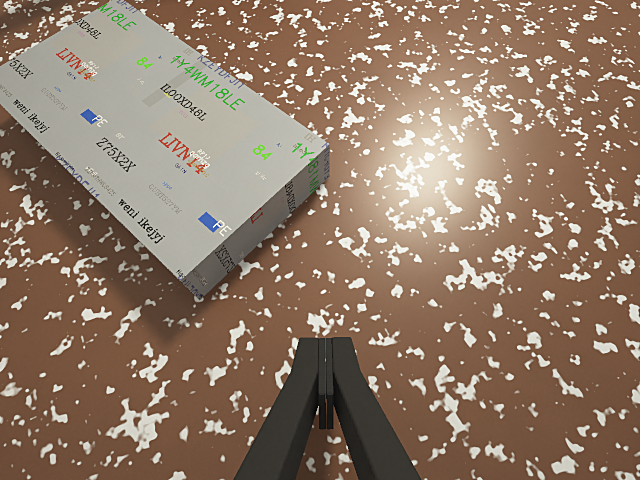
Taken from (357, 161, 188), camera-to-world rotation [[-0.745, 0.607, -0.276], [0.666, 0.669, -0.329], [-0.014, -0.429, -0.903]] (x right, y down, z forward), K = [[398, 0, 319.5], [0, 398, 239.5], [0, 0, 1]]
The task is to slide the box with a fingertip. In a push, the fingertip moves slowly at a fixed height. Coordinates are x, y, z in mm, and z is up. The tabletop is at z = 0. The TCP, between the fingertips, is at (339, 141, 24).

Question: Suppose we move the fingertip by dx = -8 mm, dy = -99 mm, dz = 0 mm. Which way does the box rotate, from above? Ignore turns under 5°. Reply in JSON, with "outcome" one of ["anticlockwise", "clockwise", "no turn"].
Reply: {"outcome": "no turn"}

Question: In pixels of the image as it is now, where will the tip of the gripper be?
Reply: (202, 187)

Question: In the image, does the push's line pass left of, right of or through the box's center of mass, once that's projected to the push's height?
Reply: Through it
